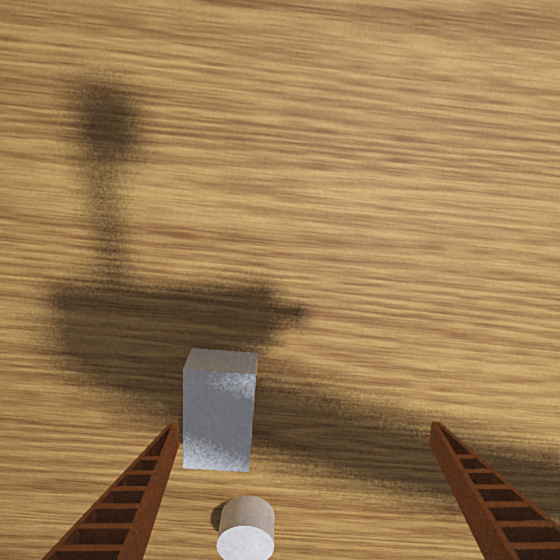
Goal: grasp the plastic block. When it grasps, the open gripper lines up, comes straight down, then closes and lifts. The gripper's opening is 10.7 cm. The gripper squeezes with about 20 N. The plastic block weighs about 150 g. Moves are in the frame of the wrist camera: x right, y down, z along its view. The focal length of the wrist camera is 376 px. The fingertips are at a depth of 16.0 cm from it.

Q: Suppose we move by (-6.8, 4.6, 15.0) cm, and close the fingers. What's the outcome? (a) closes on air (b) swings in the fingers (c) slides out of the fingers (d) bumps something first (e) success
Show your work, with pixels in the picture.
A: Open fingertips: (145, 415) and (274, 414)
Their height above the table: 1.8 cm
Way in: clear.
The fingers overlap it by 1.3 cm from their tips.
Width at the pads: 5.5 cm
Once gripped, the pads press on it head-on.
Weight: about 150 g
Center of mass: (220, 410), 0.2 cm horizontally from the middle of where it's gripped
The pads can hold that.
Answer: e

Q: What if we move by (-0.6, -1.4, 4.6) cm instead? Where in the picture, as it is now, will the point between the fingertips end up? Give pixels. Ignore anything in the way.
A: (287, 373)

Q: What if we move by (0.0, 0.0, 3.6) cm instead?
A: (299, 404)

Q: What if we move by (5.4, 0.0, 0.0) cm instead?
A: (431, 433)

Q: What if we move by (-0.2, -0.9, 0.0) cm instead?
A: (300, 410)

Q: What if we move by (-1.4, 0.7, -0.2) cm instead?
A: (270, 450)

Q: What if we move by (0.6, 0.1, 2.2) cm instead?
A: (313, 416)

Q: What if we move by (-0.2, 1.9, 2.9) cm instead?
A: (295, 446)
